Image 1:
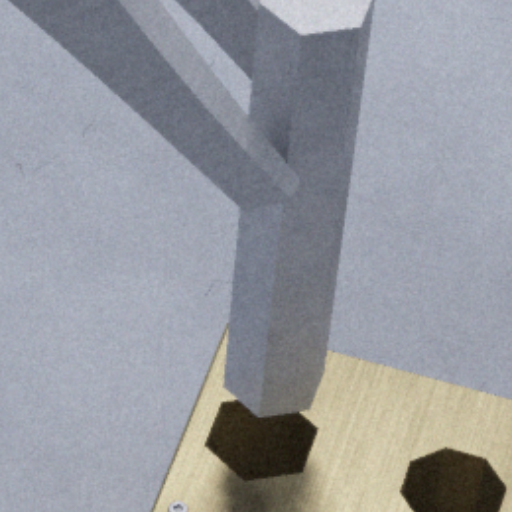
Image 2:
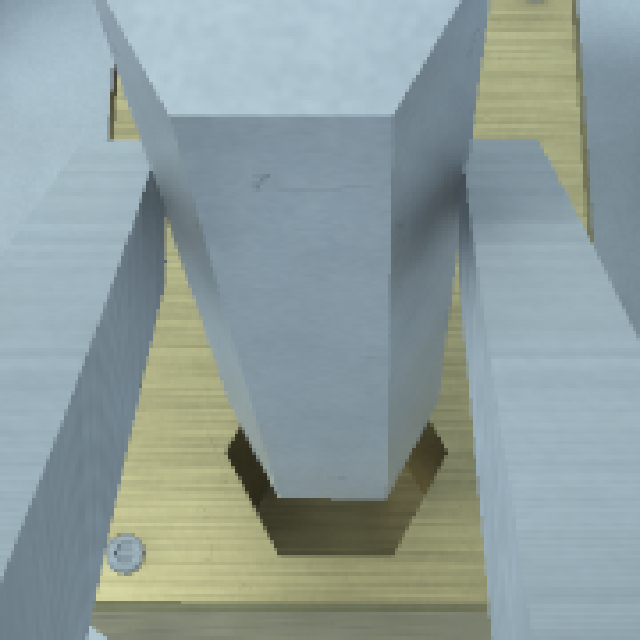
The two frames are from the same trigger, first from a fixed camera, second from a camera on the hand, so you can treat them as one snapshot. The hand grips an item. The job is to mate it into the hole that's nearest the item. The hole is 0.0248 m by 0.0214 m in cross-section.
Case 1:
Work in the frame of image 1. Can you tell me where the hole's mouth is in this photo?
(261, 437)

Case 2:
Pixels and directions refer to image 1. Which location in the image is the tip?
(273, 379)

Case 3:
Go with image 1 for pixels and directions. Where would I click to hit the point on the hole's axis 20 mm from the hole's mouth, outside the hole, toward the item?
(268, 376)

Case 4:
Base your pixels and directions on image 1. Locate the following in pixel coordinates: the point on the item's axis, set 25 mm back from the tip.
(282, 299)

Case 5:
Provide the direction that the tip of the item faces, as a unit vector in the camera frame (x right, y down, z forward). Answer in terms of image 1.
[0.00, 0.59, 0.80]

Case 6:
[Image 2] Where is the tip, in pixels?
(333, 402)

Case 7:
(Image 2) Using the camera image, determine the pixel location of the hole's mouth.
(336, 452)

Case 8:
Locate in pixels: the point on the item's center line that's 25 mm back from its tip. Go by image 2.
(327, 342)

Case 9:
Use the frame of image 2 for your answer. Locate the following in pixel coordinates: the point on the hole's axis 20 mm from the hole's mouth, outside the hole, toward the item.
(332, 413)

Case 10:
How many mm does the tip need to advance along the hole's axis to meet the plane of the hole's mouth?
20 mm

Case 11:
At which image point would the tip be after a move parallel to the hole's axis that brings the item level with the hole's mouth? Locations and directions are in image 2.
(337, 441)

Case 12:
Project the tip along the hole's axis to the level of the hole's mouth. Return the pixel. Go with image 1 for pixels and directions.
(266, 438)

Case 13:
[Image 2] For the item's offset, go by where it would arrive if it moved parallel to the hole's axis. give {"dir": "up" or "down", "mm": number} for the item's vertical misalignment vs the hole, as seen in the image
{"dir": "up", "mm": 1}

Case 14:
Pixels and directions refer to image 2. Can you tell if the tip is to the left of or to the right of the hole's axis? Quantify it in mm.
0 mm
